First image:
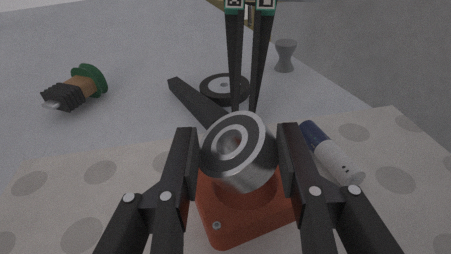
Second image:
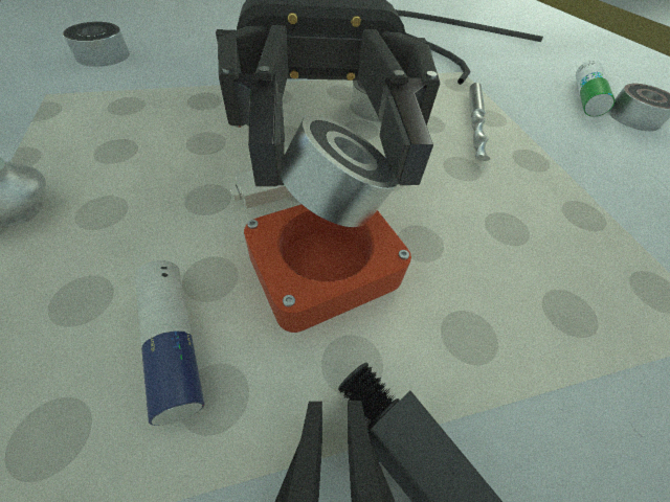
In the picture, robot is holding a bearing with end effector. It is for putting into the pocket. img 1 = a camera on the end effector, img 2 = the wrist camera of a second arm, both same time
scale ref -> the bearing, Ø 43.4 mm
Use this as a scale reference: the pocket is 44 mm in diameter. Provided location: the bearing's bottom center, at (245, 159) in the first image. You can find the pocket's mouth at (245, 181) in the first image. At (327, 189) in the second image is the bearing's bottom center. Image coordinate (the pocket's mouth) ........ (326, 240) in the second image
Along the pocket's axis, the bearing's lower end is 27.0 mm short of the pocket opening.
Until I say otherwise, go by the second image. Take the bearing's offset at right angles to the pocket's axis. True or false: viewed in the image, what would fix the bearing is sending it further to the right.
True
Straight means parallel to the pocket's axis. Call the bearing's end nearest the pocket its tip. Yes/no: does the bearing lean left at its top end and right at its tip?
no
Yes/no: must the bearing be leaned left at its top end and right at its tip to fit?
yes
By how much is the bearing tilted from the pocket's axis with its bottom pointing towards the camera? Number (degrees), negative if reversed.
12
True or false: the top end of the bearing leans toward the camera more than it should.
False
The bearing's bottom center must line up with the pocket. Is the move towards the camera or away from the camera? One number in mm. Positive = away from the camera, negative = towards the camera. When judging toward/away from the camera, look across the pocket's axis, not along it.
-5.5
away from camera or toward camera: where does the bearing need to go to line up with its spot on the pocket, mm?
toward camera, 5.5 mm
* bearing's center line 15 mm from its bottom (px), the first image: (233, 146)
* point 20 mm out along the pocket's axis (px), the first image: (244, 160)
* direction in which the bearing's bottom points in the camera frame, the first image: [0.52, 0.57, 0.63]
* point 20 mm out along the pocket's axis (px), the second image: (328, 211)
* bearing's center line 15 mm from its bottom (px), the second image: (346, 160)
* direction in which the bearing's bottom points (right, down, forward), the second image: [-0.51, 0.65, 0.56]
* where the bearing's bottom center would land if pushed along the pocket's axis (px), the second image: (324, 231)
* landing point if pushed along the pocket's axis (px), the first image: (246, 188)
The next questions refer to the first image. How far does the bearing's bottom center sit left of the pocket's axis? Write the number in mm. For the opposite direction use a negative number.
-0.7
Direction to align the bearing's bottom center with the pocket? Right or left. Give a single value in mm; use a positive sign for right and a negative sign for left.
-0.7
